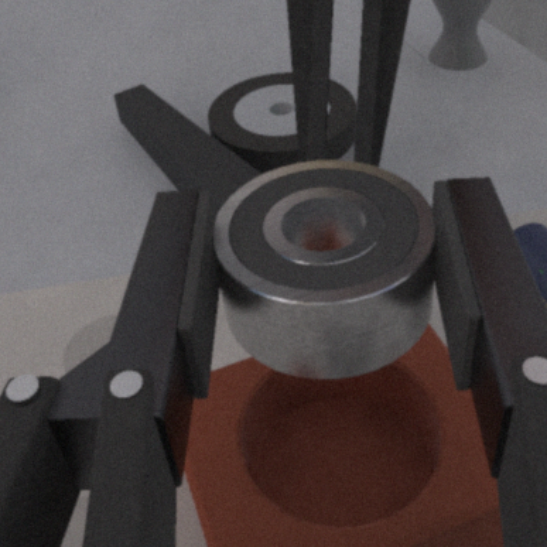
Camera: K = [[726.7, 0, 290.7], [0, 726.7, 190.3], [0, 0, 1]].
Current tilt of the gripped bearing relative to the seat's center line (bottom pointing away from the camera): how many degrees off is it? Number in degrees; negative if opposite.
-1
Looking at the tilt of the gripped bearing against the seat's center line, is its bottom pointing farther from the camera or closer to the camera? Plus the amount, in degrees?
1° closer
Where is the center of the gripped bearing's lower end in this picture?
(327, 295)
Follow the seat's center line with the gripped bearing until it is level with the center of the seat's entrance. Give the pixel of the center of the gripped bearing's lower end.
(332, 380)
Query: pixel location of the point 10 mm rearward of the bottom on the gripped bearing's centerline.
(325, 260)
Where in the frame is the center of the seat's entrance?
(339, 427)
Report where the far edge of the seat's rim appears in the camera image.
(335, 348)
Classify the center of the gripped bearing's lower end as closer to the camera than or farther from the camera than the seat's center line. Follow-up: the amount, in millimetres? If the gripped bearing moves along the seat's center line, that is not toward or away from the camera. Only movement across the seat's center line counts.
13 mm farther
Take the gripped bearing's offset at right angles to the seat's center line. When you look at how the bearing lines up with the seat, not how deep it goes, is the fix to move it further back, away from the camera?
No
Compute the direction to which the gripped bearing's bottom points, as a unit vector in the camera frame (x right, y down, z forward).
[0.08, 0.80, 0.60]
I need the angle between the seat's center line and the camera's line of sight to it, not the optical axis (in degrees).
34
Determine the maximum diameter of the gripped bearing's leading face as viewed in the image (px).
207
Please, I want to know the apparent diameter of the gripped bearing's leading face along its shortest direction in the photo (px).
149
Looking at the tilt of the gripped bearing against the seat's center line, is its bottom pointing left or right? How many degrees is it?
1° right
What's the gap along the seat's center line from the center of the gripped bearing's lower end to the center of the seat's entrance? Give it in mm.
28 mm
